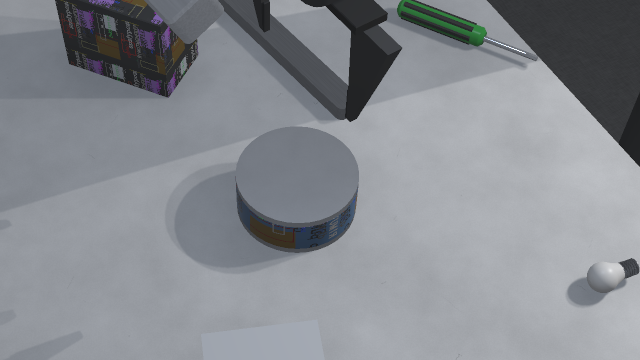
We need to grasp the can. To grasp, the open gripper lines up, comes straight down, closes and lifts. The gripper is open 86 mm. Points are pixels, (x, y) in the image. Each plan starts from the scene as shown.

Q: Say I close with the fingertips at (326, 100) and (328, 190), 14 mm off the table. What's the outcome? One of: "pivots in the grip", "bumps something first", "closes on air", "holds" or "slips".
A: bumps something first

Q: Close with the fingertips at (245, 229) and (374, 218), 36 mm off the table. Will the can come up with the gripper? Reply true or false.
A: false

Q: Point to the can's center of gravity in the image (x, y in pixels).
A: (297, 188)
